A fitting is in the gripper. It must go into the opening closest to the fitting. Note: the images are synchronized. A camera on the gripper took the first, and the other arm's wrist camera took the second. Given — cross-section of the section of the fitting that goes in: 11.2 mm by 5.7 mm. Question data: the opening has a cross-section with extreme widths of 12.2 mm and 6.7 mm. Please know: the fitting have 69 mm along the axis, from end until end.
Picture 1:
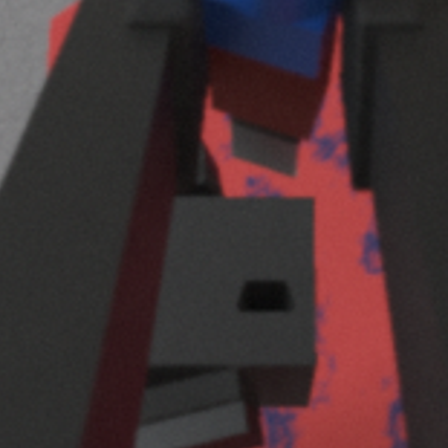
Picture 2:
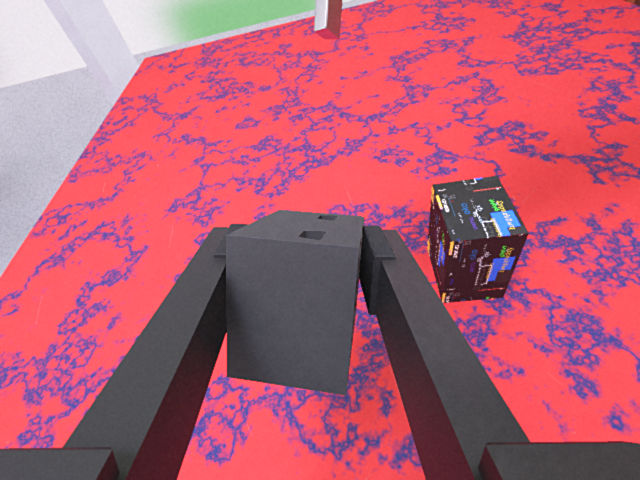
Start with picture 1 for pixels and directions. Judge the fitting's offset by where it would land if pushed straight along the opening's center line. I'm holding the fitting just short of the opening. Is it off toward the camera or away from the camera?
It's off away from the camera.
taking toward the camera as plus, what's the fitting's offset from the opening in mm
-4 mm
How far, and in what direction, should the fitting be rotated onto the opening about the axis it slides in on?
19 degrees counterclockwise
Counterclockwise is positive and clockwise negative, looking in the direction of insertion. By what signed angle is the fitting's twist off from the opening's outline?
-19°
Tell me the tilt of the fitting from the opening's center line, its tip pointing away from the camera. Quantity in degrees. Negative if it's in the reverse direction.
0
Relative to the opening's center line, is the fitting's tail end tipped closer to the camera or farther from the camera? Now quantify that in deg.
0 degrees
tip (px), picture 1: x=268, y=153
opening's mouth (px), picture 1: x=265, y=295
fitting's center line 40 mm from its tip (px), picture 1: x=274, y=26
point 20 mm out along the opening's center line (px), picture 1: x=266, y=265
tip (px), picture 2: x=326, y=34
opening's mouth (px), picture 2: x=327, y=217
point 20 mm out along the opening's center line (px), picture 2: x=330, y=164
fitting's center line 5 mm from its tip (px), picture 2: x=327, y=18
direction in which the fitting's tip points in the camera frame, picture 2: [-0.07, 0.97, 0.22]
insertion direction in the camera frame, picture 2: [-0.06, 0.97, 0.22]
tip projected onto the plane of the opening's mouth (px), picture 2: x=315, y=216
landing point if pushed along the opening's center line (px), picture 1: x=266, y=274
